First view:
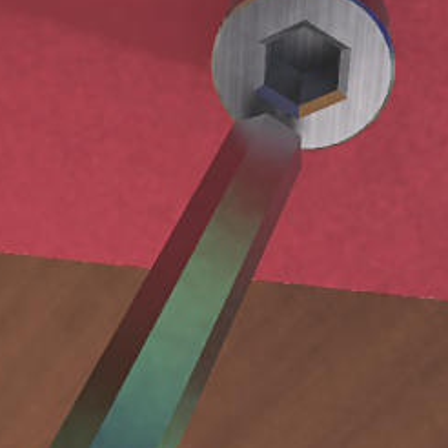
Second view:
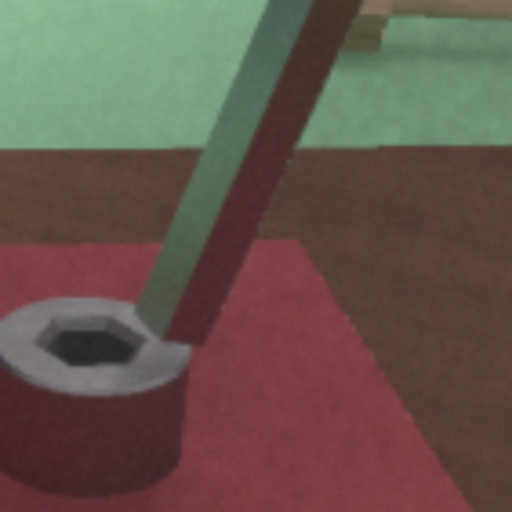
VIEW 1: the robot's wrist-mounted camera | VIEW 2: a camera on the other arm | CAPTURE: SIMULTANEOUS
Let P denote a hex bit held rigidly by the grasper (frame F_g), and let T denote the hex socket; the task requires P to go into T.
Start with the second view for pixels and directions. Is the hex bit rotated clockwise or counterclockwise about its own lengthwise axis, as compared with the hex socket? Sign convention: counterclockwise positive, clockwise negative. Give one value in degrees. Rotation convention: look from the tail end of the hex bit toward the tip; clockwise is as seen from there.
1
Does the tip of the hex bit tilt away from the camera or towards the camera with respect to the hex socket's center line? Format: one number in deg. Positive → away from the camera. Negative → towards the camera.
10
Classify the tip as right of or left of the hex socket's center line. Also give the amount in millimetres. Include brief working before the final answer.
Tip at (172, 322), hex socket at (91, 340)
Gap along the axis ≈ 2.8 mm
Pushed straight in, it lands at (170, 352)
Its miss has a component of 79.8 px right
Scale that way ≈ 11.87 px/mm
Offset = 79.8 / 11.87 = 6.7 mm
=> Right, 6.7 mm
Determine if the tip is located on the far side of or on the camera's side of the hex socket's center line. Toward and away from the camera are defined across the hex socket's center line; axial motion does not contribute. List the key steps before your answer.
The second view: tip at (172, 322), hex socket at (91, 340)
The first view: tip at (269, 142), hex socket at (301, 70)
Let g be the gap along the axis, d the offset away from the second view's camera, and s the offset to the right in the second view
s ≈ 6.7 mm
In the second view it looks 2.0 mm out along the axis: 0.88 g + 0.47 d - 0.01 s = 2.0
In the first view it looks -2.3 mm across the axis (right is positive): 0.98 d - 0.2 s = -2.3
Solving: g = 2.9 mm, d = -1.0 mm
=> Camera's side
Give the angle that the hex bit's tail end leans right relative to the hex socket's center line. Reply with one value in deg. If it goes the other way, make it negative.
15
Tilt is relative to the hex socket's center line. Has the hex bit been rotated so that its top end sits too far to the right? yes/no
yes
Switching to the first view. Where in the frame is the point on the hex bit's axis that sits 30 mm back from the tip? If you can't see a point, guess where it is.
(135, 407)
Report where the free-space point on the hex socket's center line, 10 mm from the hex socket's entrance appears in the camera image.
(296, 116)
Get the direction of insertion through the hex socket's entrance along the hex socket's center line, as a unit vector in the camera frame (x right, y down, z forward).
[0.16, -0.37, 0.91]
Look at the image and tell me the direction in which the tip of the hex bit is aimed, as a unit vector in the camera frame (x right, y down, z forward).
[0.37, -0.54, 0.76]
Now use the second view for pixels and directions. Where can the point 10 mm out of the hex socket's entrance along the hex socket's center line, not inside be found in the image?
(99, 233)
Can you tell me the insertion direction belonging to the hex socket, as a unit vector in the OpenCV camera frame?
[-0.10, 0.93, 0.35]
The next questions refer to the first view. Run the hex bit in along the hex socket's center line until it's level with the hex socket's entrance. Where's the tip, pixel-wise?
(271, 129)
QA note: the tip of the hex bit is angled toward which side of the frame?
Right
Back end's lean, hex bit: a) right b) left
b
